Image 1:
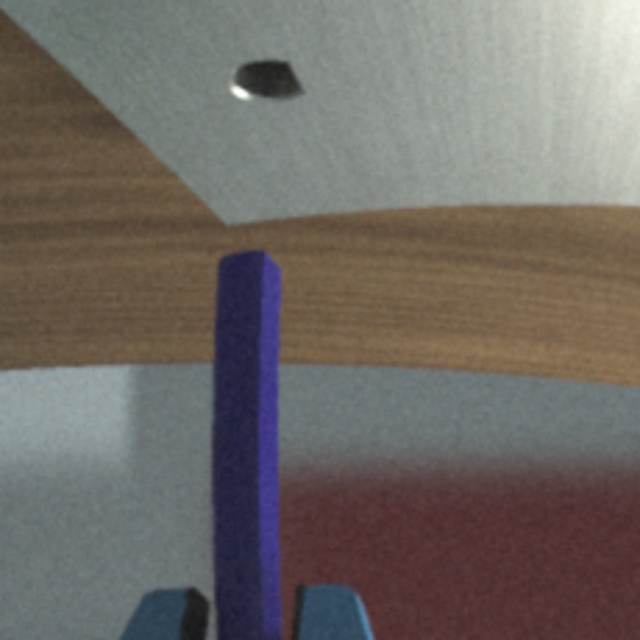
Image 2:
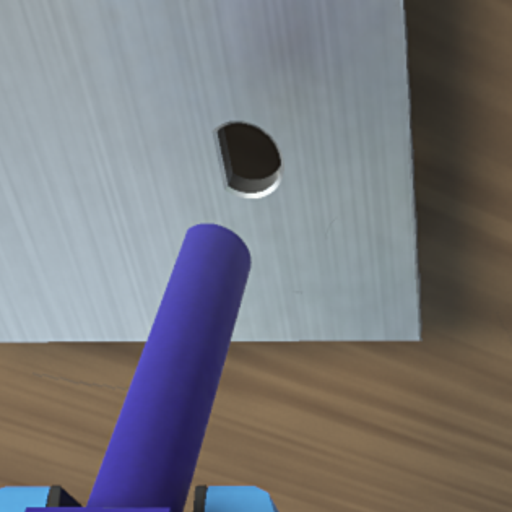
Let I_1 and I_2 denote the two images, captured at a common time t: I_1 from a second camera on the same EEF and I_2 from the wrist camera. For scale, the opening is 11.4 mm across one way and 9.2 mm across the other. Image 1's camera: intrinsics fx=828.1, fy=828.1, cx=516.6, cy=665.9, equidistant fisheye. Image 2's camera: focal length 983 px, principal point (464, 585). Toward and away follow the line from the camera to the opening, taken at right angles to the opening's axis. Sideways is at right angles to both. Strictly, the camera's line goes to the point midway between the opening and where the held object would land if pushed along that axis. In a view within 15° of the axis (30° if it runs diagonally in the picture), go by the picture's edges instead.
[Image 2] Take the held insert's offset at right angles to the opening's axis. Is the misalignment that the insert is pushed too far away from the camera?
No
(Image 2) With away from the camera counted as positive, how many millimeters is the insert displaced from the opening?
-1.1 mm
